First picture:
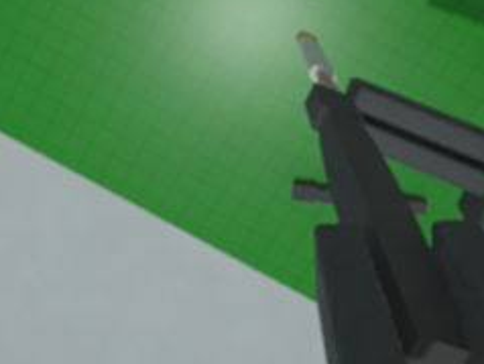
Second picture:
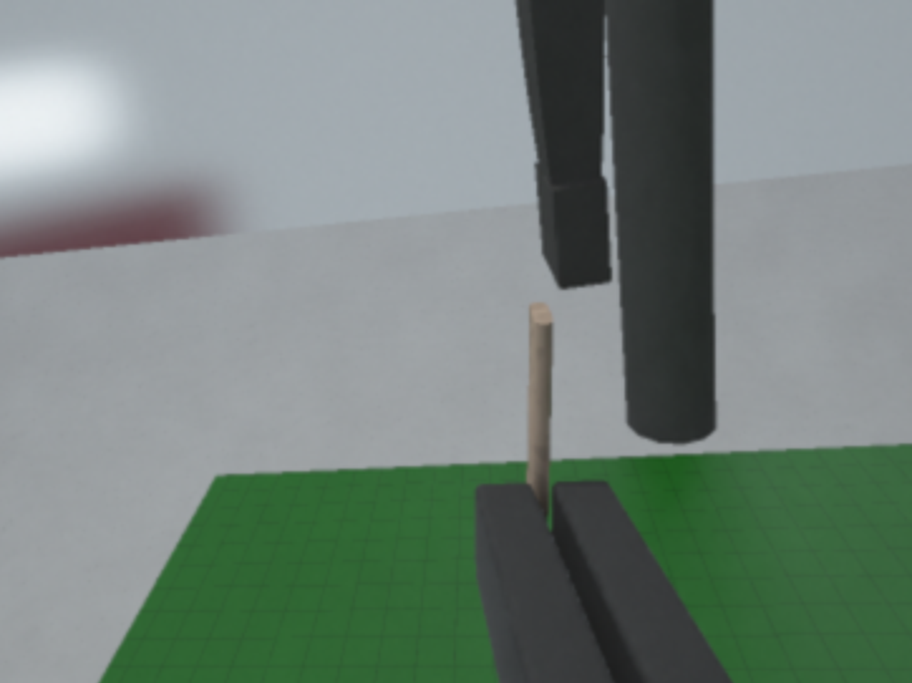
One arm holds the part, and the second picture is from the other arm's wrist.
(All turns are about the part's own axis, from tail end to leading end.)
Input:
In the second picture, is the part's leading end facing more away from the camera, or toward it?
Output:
Away
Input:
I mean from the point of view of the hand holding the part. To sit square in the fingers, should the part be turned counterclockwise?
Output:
Yes
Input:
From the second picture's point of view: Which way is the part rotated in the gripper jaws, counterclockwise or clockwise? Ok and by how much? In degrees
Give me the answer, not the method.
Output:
Clockwise, 25°
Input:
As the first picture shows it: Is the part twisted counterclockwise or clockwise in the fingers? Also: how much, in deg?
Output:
Clockwise, 25°
